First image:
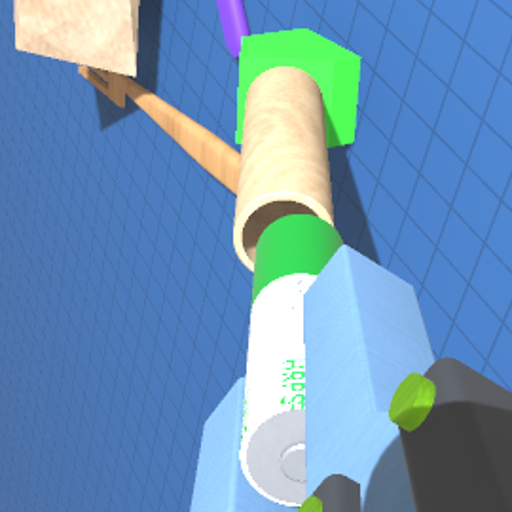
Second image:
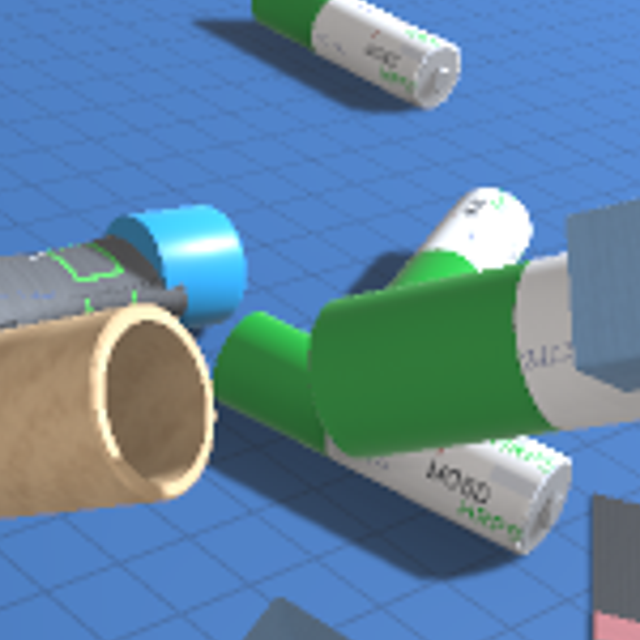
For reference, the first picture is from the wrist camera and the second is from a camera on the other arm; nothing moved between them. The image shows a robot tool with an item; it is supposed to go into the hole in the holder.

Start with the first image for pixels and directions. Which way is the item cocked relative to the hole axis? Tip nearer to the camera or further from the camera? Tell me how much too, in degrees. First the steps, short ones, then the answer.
If it were straight, the item would be seen about 30° from end-on
It's seen about 28° from end-on
Its tail end leans 30 - 28 = 2° nearer to the camera, so its tip points further from the camera
=> 2 degrees further

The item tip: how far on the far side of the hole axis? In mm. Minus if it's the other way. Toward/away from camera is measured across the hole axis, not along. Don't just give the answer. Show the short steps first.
The first image: tip at [300, 253], hole at [284, 238]
The second image: tip at [348, 379], hole at [157, 401]
Let g be the gap along the axis, d the offset away from the first image's camera, and s the offset to the right in the first image
s ≈ 2.7 mm
In the first image it looks 2.4 mm out along the axis: 0.48 g + 0.88 d - 0.01 s = 2.4
In the second image it looks 16.9 mm out along the axis: 0.79 g - 0.58 d + 0.2 s = 16.9
Solving: g = 16.2 mm, d = -6.1 mm
=> -6.1

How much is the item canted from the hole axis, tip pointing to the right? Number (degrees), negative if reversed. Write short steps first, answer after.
Tip at [300, 253]
50 mm back along its center line: [301, 457]
If it were straight, that would be at [305, 470]
The difference has a component of 3.6 px to the left
At about 8.67 px/mm, that's 3.6 / 8.67 = 0.4 mm
Its tail end leans asin(0.4 / 50) = 0° that way
=> 0
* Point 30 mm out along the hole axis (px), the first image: [283, 336]
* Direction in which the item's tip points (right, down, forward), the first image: [-0.02, -0.29, 0.96]
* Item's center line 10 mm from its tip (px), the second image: [449, 362]
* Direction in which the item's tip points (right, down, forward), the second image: [-0.80, 0.15, 0.58]
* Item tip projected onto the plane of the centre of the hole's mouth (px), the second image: [201, 400]
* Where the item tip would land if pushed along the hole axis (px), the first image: [299, 206]
